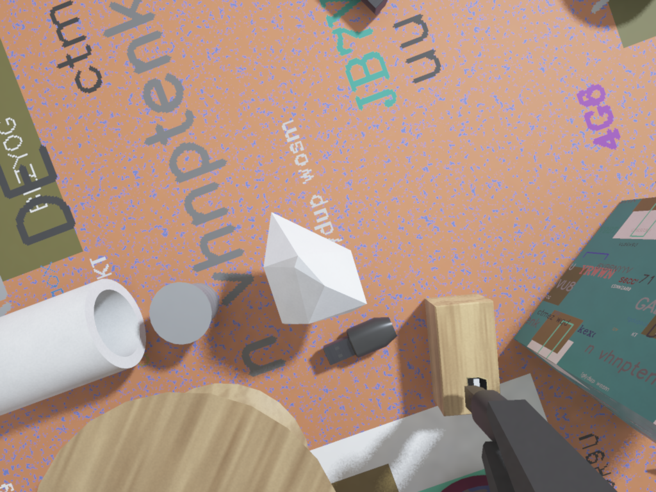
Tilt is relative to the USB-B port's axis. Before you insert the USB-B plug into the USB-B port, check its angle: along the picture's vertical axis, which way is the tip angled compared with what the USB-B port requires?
Down

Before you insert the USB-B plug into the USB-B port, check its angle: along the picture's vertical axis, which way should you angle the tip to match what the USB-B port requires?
Up

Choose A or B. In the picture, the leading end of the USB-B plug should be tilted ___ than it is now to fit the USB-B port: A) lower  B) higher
B

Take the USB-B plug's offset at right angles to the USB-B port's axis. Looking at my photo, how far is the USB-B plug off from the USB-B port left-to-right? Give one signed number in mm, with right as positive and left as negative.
-4.0 mm

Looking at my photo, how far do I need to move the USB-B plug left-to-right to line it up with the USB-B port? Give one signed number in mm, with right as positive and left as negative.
+4.0 mm
